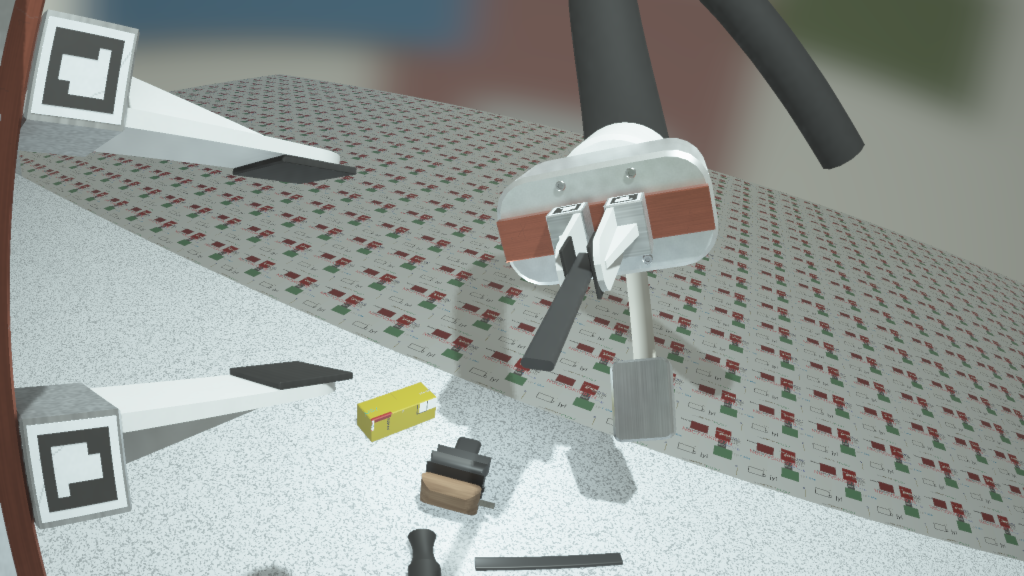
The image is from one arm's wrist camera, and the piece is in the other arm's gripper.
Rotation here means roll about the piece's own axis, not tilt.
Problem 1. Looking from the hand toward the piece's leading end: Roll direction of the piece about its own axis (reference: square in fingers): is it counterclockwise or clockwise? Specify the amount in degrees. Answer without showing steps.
counterclockwise, 15°
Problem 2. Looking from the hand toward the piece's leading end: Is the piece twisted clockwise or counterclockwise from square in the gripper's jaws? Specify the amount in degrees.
counterclockwise, 15°
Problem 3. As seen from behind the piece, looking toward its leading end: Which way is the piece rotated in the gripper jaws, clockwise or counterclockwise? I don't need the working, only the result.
counterclockwise
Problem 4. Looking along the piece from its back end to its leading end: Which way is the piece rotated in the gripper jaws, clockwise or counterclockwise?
counterclockwise
